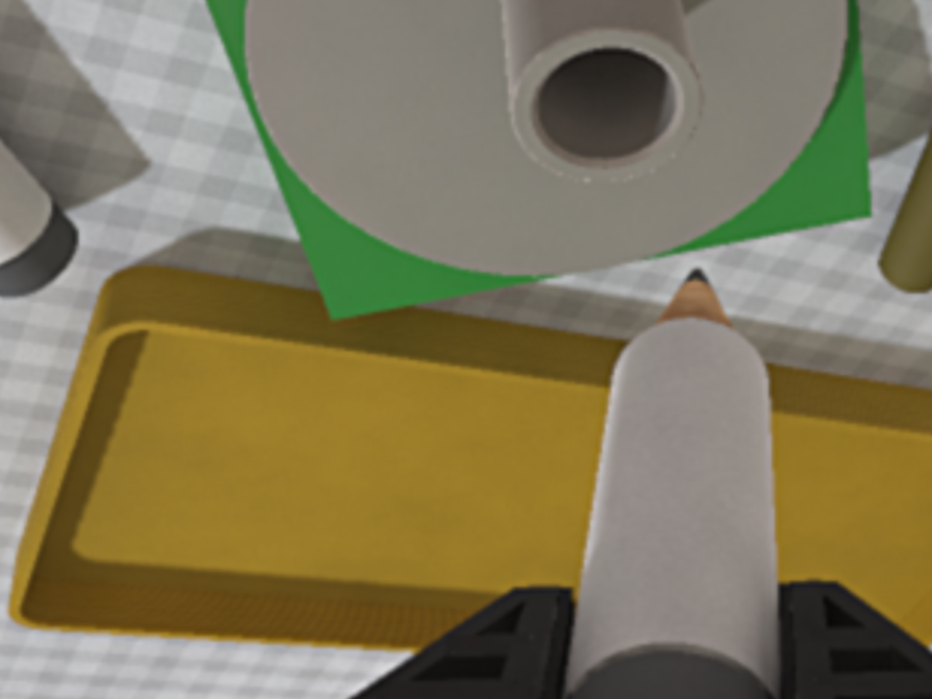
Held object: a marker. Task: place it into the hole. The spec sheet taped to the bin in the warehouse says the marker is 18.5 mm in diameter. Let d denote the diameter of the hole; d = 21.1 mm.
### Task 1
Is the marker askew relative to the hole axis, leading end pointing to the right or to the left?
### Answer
Right

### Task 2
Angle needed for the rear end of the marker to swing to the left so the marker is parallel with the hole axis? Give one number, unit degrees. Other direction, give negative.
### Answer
-6.8

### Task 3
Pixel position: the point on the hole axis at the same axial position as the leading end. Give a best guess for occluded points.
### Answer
(630, 245)

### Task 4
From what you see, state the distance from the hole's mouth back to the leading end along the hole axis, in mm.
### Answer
30.8 mm

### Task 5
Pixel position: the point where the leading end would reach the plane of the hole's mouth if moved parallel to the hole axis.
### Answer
(668, 137)

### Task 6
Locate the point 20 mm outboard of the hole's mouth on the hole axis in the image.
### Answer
(622, 194)

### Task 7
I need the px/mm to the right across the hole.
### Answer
6.7

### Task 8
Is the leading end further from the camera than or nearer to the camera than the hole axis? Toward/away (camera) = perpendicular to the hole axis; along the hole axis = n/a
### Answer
Further

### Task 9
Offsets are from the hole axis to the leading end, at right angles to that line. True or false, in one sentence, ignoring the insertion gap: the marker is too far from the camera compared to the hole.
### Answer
True, it is too far from the camera.

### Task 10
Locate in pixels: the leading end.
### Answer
(697, 273)

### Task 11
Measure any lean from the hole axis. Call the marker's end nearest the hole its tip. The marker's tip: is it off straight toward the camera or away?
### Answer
Away, by 19.9°.

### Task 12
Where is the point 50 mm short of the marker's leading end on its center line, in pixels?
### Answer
(686, 467)
